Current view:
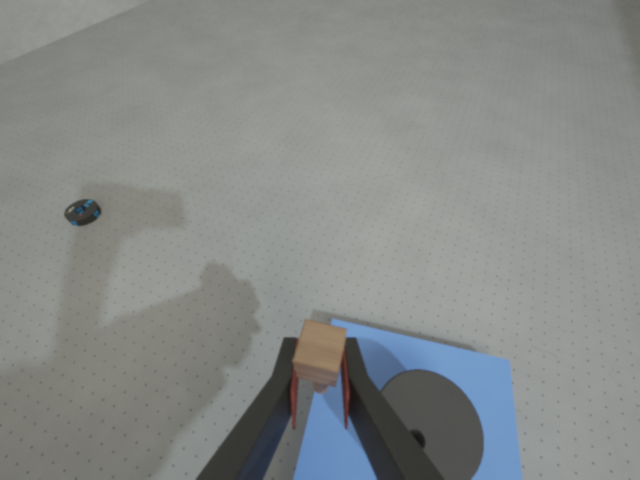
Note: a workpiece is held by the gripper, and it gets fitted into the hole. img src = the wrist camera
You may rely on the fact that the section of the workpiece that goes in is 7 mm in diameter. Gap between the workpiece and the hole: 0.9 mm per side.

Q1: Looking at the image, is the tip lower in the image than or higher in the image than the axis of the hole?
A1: Higher

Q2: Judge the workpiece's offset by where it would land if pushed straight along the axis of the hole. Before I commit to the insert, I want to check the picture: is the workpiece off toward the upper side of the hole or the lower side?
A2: It's off toward the upper side in the picture.

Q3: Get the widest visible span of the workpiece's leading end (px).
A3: 17

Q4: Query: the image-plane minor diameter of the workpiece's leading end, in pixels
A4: 16

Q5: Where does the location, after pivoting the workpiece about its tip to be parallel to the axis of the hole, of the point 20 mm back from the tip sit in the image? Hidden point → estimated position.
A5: [320, 371]

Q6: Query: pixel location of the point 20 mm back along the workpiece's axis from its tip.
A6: [320, 371]

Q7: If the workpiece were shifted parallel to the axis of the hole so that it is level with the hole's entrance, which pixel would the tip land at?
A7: [320, 389]

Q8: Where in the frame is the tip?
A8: [320, 385]

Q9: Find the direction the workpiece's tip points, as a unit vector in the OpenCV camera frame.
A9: [0.00, 0.62, 0.78]

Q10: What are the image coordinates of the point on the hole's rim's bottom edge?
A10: [416, 452]

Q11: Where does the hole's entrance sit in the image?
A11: [414, 440]

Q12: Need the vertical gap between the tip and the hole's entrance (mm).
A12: 7
